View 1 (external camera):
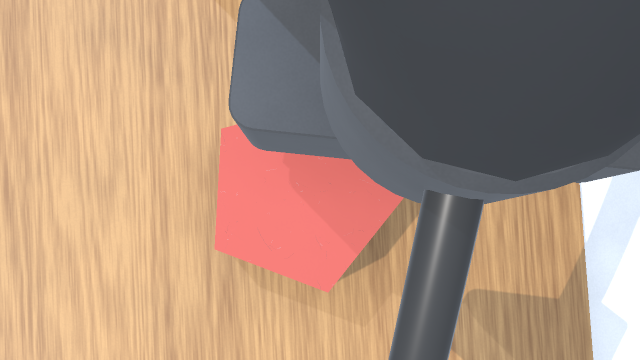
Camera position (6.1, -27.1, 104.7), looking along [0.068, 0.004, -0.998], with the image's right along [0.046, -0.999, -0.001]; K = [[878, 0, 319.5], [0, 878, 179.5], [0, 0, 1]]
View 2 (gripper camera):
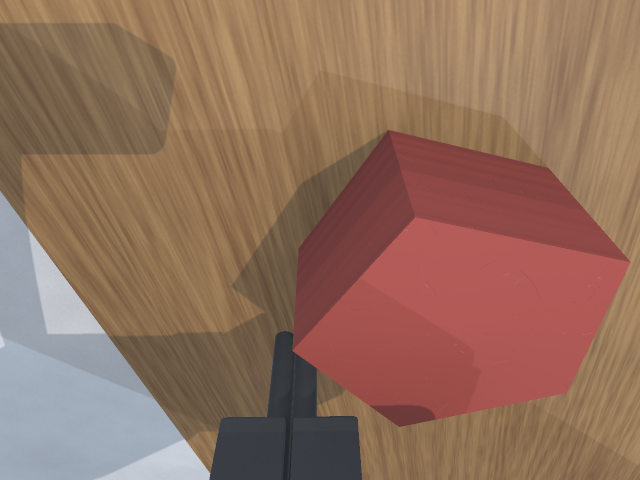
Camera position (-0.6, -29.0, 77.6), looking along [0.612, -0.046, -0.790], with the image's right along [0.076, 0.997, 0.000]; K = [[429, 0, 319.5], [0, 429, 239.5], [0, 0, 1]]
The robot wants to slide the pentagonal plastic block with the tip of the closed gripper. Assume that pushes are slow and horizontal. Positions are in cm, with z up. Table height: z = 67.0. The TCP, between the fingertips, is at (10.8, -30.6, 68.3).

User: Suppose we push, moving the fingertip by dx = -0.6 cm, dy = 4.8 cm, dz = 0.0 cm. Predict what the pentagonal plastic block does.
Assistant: It slides, and turns counterclockwise by about 35° (seen from above).

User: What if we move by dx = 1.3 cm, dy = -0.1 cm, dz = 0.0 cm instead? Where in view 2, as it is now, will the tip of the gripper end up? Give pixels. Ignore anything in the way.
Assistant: (296, 365)
